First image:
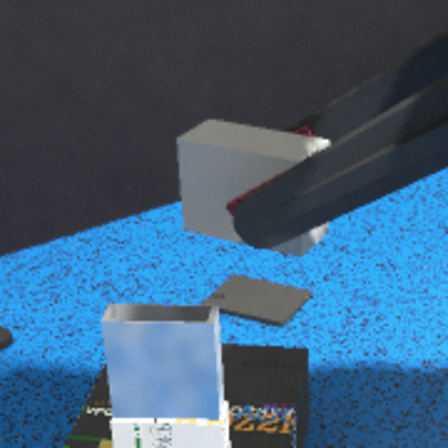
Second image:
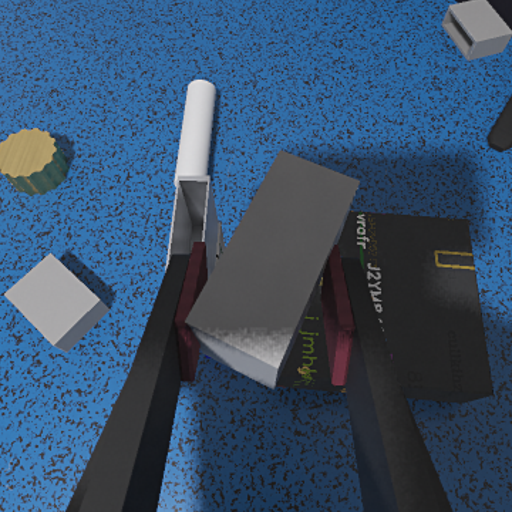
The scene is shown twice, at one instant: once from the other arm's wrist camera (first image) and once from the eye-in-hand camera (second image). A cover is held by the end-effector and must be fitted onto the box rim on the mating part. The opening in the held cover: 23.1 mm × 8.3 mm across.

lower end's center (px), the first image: (255, 232)
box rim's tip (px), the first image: (160, 313)
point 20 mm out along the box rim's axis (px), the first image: (151, 218)
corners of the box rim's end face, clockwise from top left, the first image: (108, 303), (218, 305), (214, 323), (100, 321)
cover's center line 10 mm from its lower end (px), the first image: (254, 186)
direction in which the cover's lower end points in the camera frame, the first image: [0.02, 0.87, 0.50]
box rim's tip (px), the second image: (188, 221)
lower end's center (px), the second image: (275, 293)
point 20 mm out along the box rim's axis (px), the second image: (171, 166)
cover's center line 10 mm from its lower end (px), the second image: (276, 272)
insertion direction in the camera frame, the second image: [0.00, 0.49, 0.87]
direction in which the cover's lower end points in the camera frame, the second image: [0.00, 0.48, 0.88]
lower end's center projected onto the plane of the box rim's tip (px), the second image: (273, 309)
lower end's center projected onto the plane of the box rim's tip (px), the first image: (257, 272)

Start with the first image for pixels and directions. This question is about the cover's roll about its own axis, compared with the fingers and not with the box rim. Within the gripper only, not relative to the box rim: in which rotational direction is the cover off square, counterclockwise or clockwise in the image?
Clockwise

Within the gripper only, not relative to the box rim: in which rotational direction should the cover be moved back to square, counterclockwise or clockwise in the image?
Counterclockwise

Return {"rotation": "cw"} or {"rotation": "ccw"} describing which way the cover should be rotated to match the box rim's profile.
{"rotation": "ccw"}

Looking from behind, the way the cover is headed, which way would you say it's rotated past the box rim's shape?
Clockwise.

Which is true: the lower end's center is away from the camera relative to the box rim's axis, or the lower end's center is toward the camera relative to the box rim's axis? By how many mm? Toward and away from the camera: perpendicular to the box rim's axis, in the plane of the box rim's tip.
14.0 mm away

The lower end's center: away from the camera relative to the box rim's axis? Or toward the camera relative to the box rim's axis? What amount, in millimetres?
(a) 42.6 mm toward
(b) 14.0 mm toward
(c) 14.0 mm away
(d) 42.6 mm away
c

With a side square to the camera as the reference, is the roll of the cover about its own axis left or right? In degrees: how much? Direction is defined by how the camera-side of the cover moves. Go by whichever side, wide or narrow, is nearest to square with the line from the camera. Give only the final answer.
31° left

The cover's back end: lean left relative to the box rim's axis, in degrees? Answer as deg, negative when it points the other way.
0

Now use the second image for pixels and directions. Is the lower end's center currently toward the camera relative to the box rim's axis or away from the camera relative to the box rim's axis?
toward

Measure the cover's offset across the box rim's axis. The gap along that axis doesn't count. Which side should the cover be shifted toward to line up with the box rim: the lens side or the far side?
the far side
